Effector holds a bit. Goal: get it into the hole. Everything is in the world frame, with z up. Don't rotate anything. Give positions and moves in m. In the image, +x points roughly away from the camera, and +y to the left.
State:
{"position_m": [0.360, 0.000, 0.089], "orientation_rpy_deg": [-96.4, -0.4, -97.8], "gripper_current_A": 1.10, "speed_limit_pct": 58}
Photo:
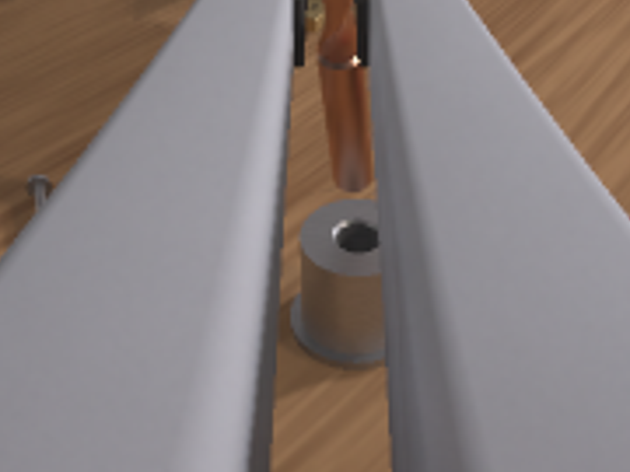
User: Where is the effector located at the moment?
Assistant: [0.360, 0.000, 0.089]
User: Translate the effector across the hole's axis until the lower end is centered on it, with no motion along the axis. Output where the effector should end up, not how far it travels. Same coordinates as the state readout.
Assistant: [0.355, 0.000, 0.089]
